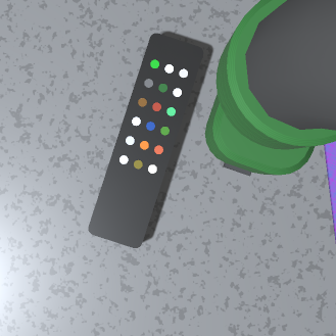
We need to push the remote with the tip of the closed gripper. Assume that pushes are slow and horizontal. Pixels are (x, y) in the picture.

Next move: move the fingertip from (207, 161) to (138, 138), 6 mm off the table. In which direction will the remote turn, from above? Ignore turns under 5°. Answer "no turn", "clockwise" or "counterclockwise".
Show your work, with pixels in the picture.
In the picture, it goes mostly left.
The center of mass is at (146, 141).
The push's line passes through the center of mass.
Pushing left, through the center of mass, slides it with almost no turn.
Answer: no turn
